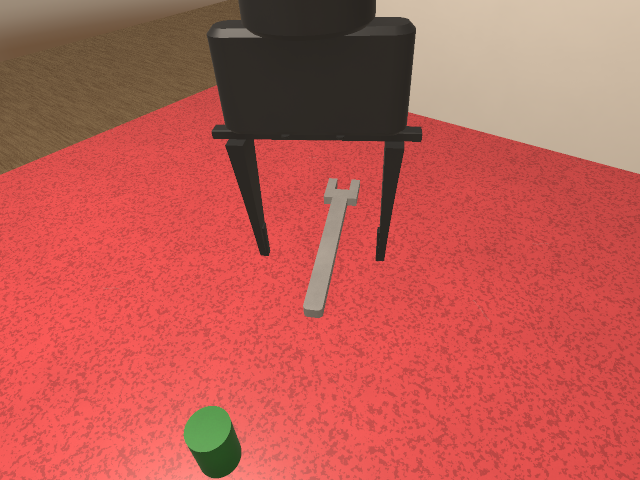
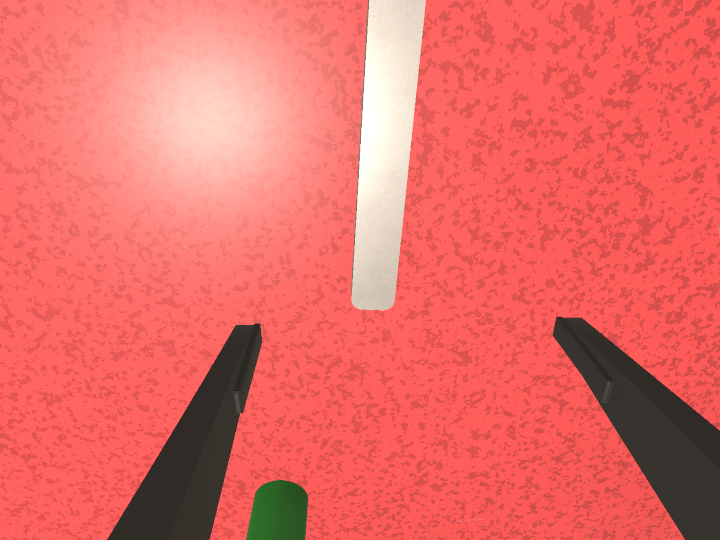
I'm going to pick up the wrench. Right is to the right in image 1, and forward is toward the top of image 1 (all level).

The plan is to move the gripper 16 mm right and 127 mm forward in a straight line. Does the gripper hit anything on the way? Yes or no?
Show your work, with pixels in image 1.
Path of the gripper's tip: (321, 256) to (336, 171)
Height above the table: 54 mm to 54 mm
Nothing is in the way.
Answer: No
